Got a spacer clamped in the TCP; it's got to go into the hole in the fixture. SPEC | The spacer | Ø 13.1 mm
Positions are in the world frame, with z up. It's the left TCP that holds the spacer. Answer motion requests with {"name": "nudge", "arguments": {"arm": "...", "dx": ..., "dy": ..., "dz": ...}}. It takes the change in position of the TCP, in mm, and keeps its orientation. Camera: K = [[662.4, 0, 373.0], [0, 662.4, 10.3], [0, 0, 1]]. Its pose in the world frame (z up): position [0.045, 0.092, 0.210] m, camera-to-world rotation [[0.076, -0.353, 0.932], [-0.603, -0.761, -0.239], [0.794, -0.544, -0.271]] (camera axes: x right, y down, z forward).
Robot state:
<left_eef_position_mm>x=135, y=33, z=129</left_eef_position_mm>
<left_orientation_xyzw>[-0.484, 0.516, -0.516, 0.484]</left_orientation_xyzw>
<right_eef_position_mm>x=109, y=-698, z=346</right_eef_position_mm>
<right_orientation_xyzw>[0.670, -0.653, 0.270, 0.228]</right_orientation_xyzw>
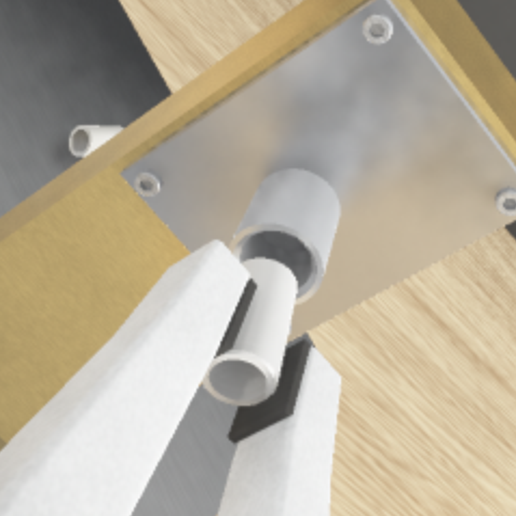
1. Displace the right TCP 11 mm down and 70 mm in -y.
{"name": "nudge", "arguments": {"arm": "right", "dx": 0, "dy": -70, "dz": -11}}
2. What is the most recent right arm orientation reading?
[0.670, -0.653, 0.270, 0.228]
